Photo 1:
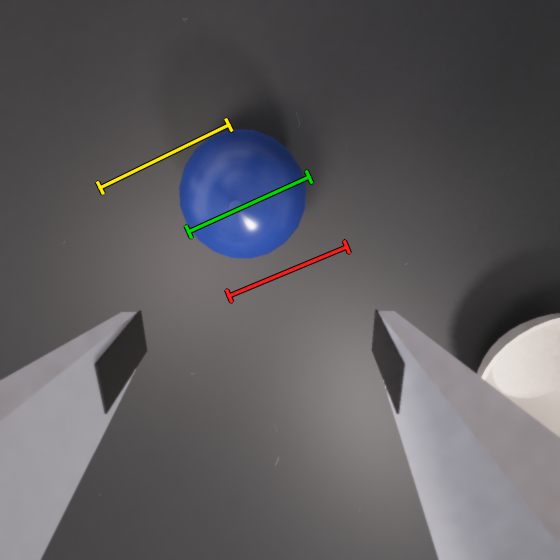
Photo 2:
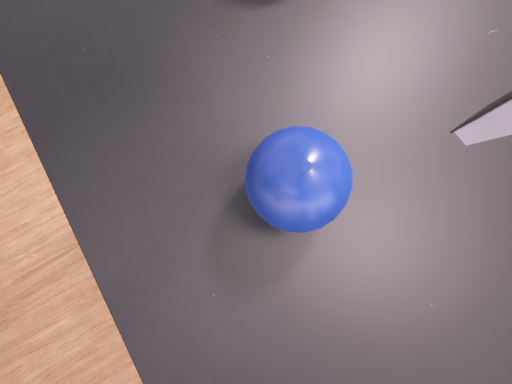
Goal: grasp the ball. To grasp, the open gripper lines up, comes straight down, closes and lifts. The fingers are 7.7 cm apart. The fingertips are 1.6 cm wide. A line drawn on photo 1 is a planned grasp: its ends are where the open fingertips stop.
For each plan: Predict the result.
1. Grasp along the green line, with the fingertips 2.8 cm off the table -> It's held firmly, and lifts cleanly.
